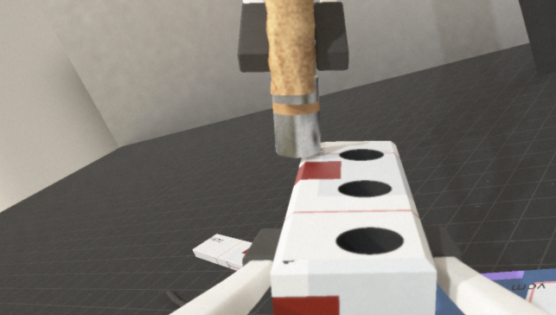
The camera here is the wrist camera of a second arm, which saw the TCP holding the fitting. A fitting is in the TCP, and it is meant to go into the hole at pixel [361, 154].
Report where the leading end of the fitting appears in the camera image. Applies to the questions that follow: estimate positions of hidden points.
[298, 152]
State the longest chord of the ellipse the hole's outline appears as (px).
45
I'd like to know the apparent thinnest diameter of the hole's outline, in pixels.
12
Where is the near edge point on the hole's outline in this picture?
[363, 160]
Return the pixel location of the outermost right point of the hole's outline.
[384, 154]
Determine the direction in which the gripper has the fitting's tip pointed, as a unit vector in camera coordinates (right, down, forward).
[0.01, 0.94, 0.35]
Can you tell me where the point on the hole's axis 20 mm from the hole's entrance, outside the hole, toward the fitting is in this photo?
[361, 90]
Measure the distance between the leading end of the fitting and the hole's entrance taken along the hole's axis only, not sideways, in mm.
1.3
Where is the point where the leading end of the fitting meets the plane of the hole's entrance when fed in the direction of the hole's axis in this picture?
[298, 156]
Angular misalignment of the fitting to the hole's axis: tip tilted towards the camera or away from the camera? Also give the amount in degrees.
0°
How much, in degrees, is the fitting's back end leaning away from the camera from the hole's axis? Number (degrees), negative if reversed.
0
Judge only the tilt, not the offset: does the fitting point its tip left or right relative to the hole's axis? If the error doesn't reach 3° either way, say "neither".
neither
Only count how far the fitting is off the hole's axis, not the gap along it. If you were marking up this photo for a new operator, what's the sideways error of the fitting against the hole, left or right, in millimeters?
Left, 19.9 mm
